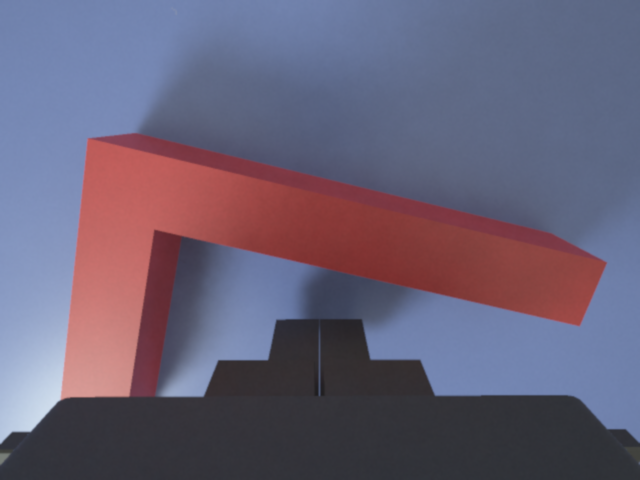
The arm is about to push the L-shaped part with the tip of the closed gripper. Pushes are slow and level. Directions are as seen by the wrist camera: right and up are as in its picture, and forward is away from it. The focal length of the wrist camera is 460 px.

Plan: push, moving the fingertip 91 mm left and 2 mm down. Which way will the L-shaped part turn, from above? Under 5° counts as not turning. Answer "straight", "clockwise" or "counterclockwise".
clockwise

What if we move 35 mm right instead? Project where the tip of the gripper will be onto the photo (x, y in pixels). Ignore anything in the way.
(427, 339)
